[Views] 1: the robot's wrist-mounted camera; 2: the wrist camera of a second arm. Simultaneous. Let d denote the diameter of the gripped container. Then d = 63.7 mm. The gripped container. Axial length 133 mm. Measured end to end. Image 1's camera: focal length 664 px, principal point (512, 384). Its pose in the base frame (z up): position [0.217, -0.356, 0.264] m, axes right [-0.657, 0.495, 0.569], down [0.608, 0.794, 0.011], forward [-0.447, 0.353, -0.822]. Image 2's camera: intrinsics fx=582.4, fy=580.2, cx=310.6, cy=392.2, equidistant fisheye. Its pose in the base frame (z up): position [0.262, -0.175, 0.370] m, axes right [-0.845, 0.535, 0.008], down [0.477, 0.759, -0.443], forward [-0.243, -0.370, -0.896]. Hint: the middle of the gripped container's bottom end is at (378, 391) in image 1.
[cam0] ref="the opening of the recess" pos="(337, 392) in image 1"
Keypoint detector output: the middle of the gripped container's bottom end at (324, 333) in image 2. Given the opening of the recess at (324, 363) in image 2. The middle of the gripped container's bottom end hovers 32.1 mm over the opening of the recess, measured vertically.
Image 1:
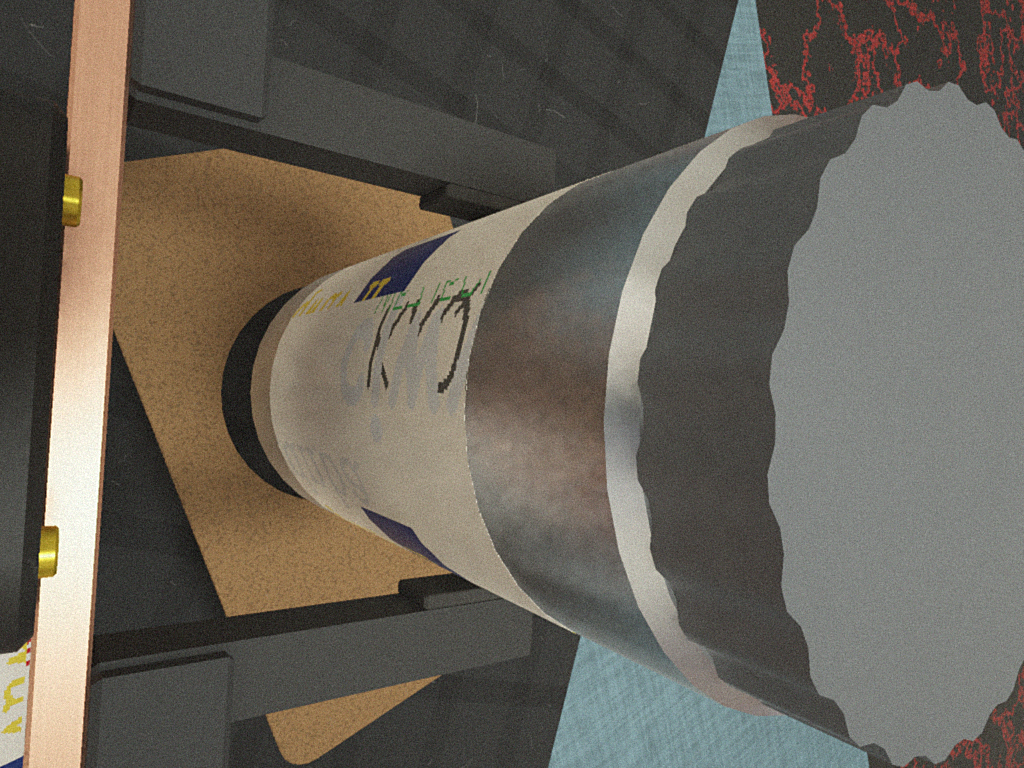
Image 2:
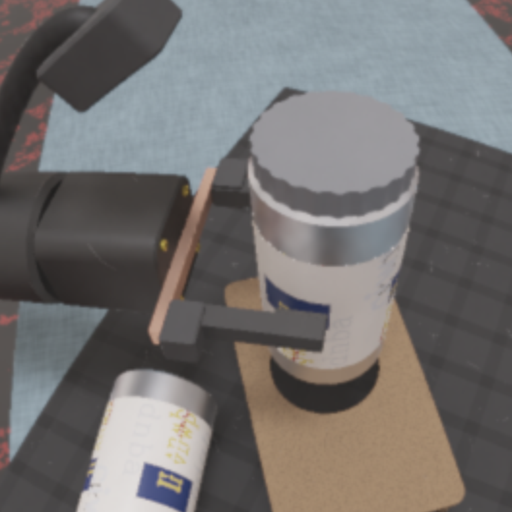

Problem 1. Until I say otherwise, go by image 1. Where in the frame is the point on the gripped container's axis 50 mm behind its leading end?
(481, 397)
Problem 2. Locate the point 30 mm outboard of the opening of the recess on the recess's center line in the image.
(378, 395)
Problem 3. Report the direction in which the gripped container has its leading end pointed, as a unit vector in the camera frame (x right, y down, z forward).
[-0.57, -0.01, 0.82]
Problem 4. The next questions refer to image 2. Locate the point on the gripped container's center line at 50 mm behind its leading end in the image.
(327, 276)
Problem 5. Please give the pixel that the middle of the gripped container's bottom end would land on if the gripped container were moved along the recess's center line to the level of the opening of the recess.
(323, 362)
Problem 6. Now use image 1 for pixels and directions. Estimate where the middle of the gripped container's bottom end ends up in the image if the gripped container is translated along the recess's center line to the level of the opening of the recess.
(334, 389)
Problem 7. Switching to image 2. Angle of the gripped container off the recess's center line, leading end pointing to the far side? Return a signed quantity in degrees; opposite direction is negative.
0
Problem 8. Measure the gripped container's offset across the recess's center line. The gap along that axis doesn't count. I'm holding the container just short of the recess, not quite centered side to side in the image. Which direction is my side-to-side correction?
Rightward.
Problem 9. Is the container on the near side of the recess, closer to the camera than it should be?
No
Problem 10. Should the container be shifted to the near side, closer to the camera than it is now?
Yes
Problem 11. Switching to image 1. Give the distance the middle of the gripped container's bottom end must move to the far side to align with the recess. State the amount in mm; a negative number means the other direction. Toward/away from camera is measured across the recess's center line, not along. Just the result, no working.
+1.0
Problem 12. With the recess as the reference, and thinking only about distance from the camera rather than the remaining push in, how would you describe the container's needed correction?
Further from the camera
